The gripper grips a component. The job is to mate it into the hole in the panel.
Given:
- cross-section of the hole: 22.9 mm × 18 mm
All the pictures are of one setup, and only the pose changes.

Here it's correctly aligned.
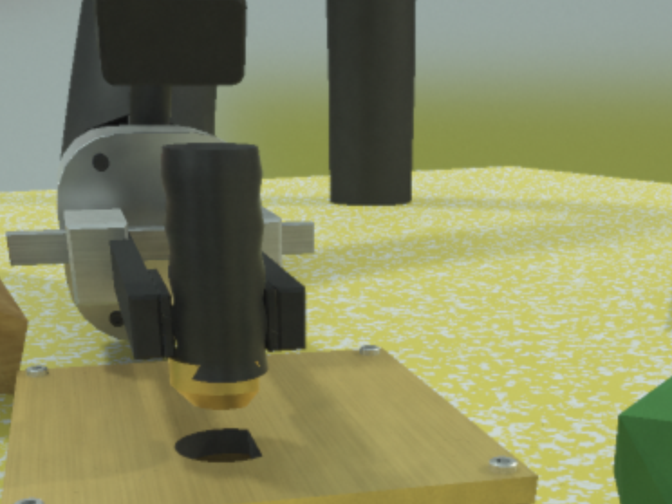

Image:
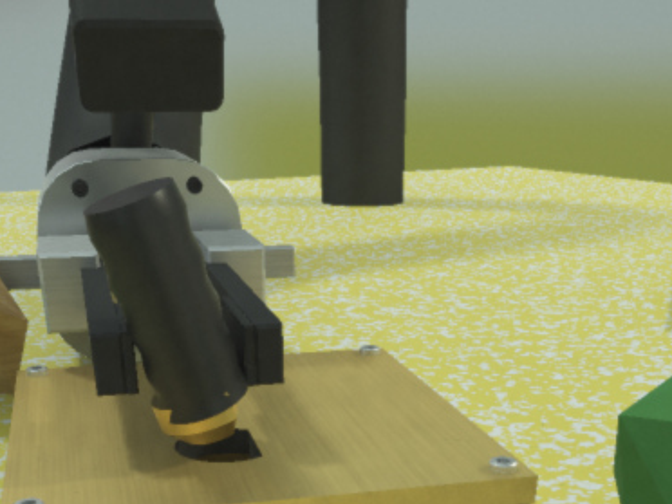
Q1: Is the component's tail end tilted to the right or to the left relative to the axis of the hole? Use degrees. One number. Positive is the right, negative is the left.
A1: -17

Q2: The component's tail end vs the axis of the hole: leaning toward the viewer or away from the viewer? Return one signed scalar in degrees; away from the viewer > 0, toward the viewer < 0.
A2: -3

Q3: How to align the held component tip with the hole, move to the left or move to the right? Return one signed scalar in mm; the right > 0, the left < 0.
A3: 1.8

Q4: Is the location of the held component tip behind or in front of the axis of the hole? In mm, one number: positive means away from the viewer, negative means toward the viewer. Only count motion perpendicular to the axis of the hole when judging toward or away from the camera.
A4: -1.4

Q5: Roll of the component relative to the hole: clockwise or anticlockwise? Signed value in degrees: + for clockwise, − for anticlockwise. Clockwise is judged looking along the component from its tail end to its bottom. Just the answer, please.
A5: 12

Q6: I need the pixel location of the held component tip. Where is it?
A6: (216, 428)

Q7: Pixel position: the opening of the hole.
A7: (226, 444)
